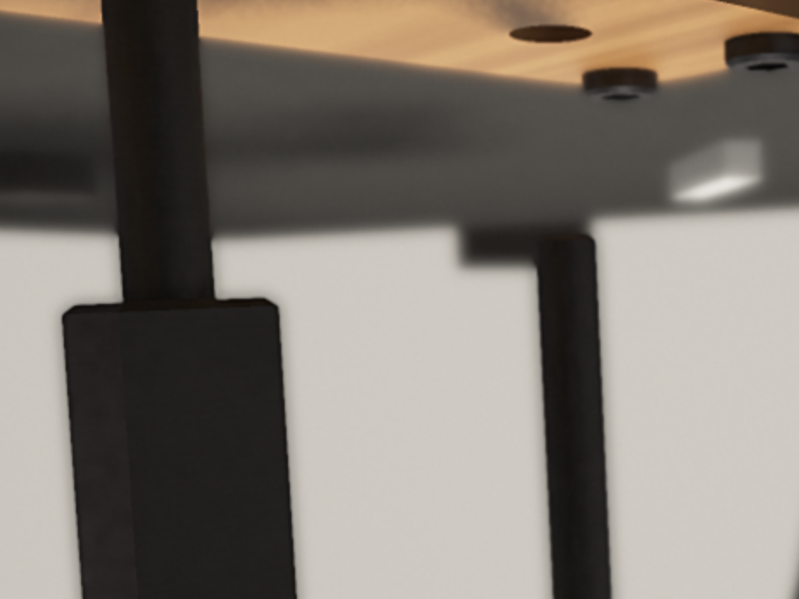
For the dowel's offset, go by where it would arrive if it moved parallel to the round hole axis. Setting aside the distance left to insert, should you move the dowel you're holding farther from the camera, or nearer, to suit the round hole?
Nearer
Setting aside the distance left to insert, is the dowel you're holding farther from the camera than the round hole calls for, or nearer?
Farther
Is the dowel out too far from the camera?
Yes
